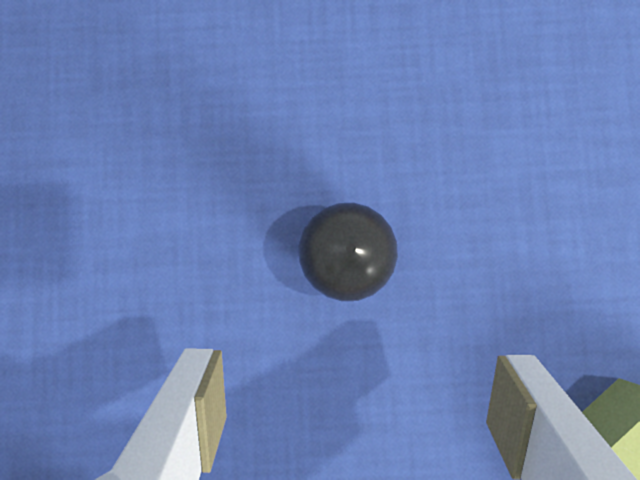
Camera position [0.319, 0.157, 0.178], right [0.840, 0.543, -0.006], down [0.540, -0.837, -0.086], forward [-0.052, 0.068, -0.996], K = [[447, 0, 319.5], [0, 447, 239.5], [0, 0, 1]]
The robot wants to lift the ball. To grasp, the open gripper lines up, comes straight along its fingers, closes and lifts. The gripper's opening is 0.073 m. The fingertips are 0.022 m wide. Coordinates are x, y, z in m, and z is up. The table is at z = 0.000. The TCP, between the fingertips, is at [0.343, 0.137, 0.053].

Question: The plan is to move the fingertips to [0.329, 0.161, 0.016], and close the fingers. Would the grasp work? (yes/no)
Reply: yes
